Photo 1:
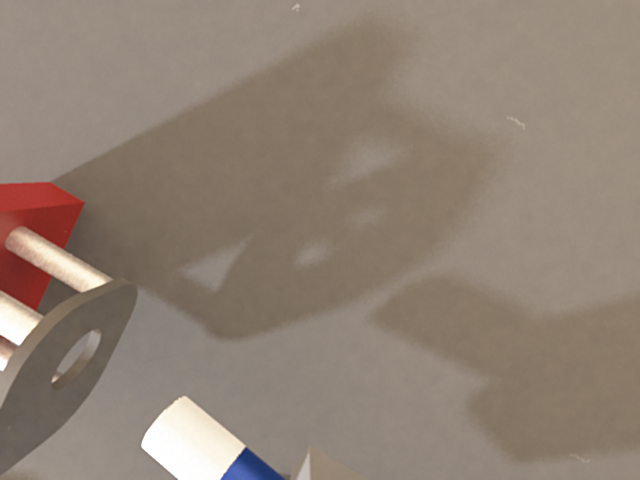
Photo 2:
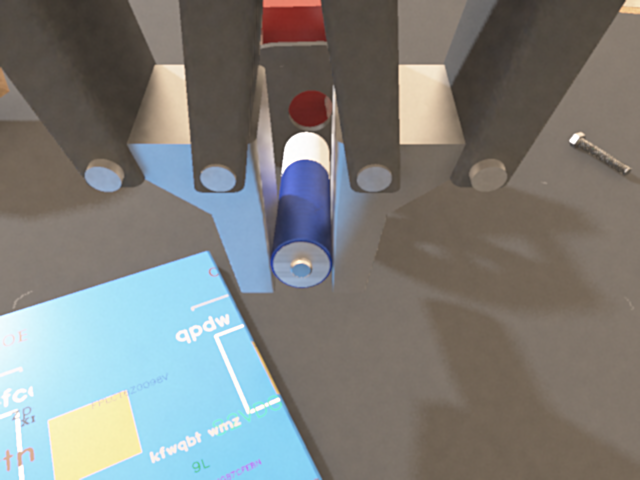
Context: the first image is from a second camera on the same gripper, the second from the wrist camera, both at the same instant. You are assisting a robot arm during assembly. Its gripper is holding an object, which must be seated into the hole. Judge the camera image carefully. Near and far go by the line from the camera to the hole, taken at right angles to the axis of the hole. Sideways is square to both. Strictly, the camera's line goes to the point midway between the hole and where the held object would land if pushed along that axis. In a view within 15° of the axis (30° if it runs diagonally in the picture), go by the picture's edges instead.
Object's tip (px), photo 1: [163, 420]
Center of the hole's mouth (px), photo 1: [77, 359]
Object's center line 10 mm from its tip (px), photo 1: [207, 457]
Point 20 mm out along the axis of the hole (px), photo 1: [176, 418]
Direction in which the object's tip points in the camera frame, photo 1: [-0.80, -0.58, 0.17]
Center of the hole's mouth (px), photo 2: [310, 111]
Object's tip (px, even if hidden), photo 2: [306, 152]
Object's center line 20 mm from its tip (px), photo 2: [304, 194]
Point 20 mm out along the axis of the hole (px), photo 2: [316, 153]
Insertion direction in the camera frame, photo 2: [-0.08, -0.67, 0.73]
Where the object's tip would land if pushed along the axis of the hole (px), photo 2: [302, 115]
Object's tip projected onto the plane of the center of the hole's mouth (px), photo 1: [76, 367]
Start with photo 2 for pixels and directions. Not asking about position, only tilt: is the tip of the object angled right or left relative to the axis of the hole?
Right
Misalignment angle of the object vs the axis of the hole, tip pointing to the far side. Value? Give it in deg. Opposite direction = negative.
8
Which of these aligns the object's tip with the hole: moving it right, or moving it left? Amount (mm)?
2.3 mm right
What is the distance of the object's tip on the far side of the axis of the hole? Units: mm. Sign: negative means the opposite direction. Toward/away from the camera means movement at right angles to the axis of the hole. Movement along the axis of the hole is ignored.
0.8
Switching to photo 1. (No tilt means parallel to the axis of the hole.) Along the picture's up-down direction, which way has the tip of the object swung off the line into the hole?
Upward
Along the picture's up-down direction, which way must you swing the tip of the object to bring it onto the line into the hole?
Downward
